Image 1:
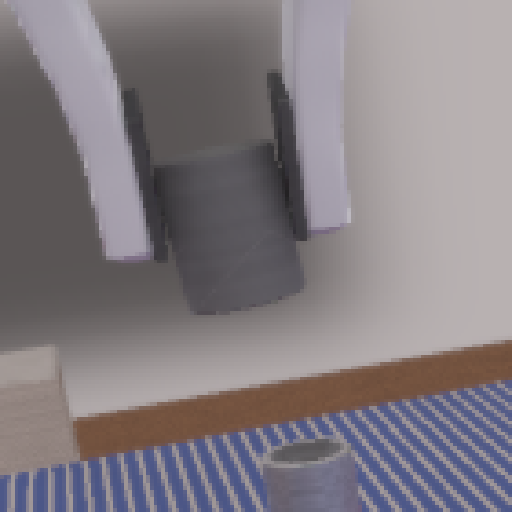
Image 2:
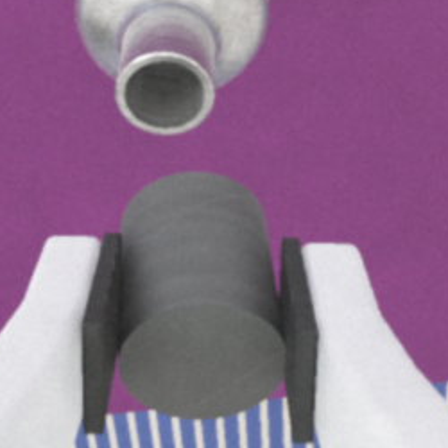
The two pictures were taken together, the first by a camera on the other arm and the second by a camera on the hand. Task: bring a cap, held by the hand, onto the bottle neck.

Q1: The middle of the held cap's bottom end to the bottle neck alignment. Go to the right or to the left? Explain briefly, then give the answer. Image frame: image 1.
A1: Leading end at (247, 297), bottle neck at (306, 451)
Gap along the axis ≈ 27.2 mm
Pushed straight on, it lands at (274, 450)
Its miss has a component of 31.3 px to the left
Scale that way ≈ 5.79 px/mm
Offset = 31.3 / 5.79 = 5.4 mm
Final answer: right
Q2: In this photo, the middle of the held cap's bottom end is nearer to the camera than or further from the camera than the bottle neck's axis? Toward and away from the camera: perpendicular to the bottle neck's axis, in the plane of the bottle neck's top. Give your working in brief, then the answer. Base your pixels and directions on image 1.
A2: Image 1: leading end at (247, 297), bottle neck at (306, 451)
Image 2: leading end at (192, 227), bottle neck at (164, 95)
Let g be the gap along the axis, d the offset away from image 1's camera, and s the offset to the right in image 1
s ≈ -5.4 mm
In image 1 it looks 27.1 mm out along the axis: 0.96 g + 0.28 d = 27.1
In image 2 it looks 18.0 mm out along the axis: 0.56 g + 0.83 d + 0.04 s = 18.0
Solving: g = 27.2 mm, d = 3.6 mm
Final answer: further
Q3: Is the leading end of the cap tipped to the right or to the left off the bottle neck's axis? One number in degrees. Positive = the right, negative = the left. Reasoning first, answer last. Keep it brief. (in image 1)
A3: Leading end at (247, 297)
20 mm back along its center line: (217, 178)
If it were straight, that would be at (226, 177)
The difference has a component of 8.8 px to the left
At about 6.19 px/mm, that's 8.8 / 6.19 = 1.4 mm
Its rear end leans asin(1.4 / 20) = 4° that way, so its leading end points to the right
Final answer: 4
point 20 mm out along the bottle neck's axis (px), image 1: (287, 338)
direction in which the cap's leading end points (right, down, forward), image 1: [0.18, 0.92, 0.35]
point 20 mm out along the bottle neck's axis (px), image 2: (157, 172)
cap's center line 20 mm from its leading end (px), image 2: (200, 336)
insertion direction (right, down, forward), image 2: [0.07, -0.53, 0.84]
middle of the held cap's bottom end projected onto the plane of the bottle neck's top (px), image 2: (196, 115)
